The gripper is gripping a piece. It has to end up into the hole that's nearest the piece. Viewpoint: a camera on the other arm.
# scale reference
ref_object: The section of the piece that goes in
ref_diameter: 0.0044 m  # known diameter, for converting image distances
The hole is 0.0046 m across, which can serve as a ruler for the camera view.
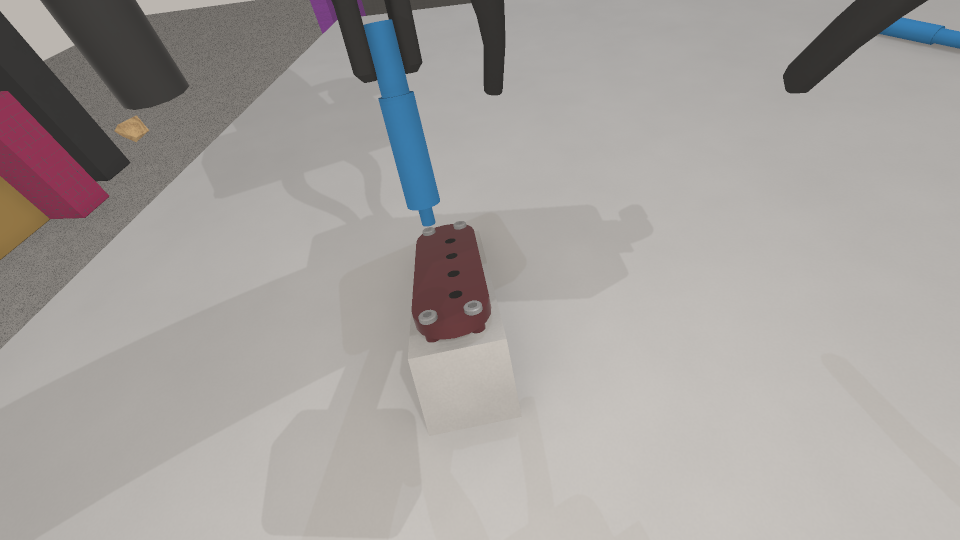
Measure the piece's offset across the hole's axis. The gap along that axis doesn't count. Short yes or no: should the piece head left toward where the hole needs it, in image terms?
No

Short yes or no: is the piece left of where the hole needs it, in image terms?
Yes

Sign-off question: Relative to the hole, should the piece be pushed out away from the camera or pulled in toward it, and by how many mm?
Out away from the camera, 1.8 mm

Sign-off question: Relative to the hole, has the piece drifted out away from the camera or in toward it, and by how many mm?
In toward the camera, 1.8 mm

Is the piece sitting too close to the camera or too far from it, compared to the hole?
Too close
